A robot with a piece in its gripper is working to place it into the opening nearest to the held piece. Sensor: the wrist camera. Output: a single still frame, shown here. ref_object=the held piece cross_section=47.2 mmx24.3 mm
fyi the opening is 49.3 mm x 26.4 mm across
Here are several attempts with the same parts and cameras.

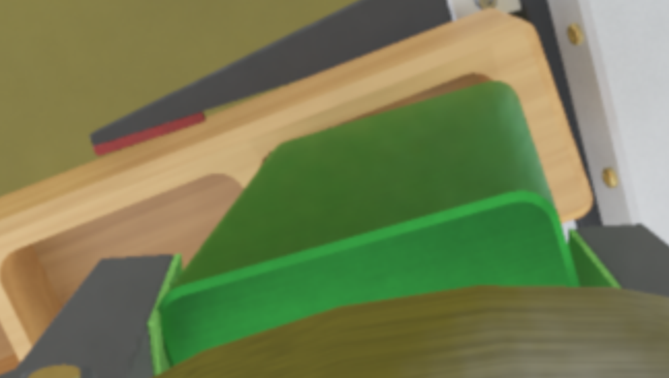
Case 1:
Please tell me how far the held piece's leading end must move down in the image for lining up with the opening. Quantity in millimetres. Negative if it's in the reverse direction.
2.7
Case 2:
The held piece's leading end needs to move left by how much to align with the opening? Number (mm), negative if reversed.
0.8
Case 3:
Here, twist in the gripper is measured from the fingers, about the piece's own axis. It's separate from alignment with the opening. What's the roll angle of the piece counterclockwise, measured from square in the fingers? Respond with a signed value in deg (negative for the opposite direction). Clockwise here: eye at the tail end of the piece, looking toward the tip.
15
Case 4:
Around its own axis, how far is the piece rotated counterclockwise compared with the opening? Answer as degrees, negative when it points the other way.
-3
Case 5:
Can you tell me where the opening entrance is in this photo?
[395, 173]
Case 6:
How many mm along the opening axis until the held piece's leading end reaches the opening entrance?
Hard to tell when looking along the axis: probably 3 to 25 mm. A look from the side would help.

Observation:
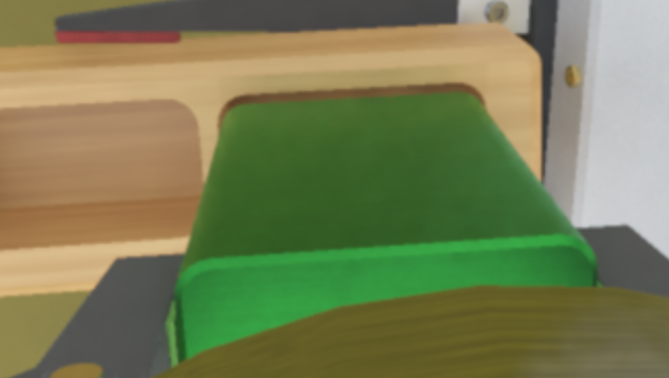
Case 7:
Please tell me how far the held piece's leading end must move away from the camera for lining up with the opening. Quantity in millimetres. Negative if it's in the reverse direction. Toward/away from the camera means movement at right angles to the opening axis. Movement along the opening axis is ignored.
0.0
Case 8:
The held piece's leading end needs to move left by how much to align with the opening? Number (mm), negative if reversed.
-0.1
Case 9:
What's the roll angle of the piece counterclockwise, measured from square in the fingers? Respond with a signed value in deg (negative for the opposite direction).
0
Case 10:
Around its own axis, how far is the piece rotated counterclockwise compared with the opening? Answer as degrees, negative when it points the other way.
0
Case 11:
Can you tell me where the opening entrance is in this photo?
[355, 158]
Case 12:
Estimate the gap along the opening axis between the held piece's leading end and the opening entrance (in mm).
2.8 mm
